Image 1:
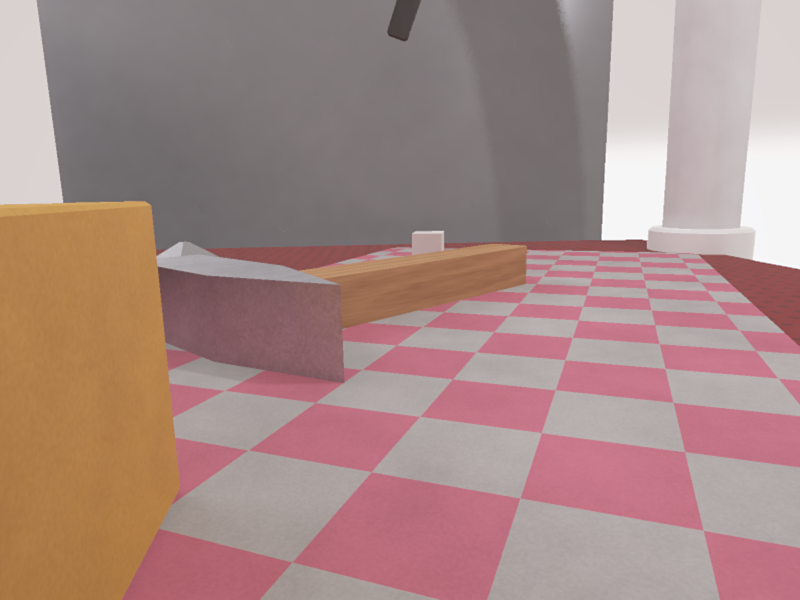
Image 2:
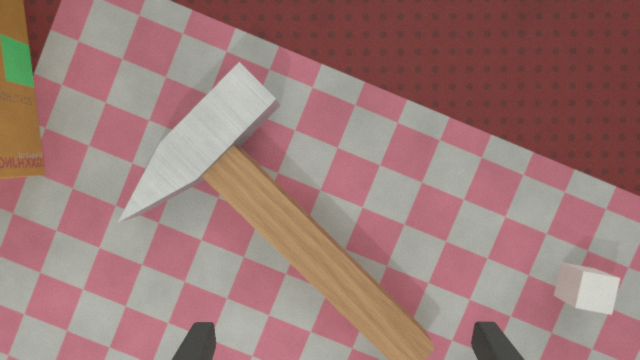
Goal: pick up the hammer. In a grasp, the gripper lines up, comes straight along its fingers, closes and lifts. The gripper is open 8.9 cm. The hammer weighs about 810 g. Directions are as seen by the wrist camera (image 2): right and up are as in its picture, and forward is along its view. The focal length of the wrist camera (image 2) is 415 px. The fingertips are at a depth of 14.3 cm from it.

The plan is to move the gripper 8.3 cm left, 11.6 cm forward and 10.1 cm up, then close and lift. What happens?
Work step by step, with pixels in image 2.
Open fingertips: (129, 102) and (272, 103)
Their height above the table: 2.4 cm
Way in: a finger hits the hammer at (271, 103).
Answer: A finger hits the hammer on the way in.

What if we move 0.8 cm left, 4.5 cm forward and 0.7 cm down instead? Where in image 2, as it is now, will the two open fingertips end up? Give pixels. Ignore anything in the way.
(223, 313) and (419, 312)

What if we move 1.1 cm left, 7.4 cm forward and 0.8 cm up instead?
(230, 266) and (399, 266)
